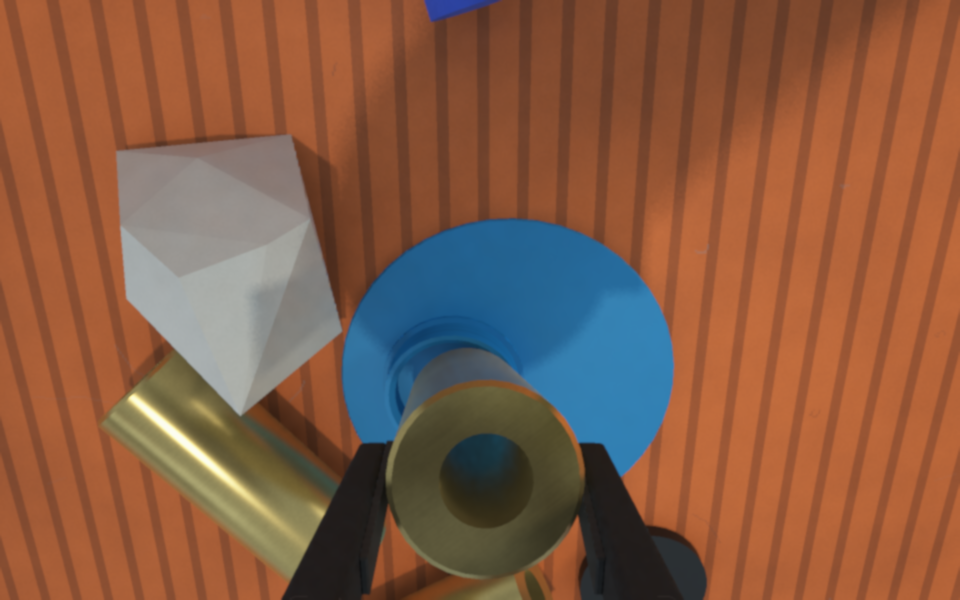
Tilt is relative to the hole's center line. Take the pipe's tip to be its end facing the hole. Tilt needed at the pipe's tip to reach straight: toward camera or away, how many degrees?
Toward, 21°
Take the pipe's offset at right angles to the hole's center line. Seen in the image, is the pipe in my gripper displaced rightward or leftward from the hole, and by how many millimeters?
Rightward, 5 mm
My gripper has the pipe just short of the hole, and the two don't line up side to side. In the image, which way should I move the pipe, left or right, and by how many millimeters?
Left, 5 mm
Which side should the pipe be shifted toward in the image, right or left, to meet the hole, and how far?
Left, 5 mm
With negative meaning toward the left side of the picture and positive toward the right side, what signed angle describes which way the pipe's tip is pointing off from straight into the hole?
-2°
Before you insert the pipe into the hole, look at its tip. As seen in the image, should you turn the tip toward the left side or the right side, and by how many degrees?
The right side, 2 degrees
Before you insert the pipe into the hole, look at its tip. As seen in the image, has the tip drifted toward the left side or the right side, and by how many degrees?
The left side, 2 degrees
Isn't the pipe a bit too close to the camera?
Yes
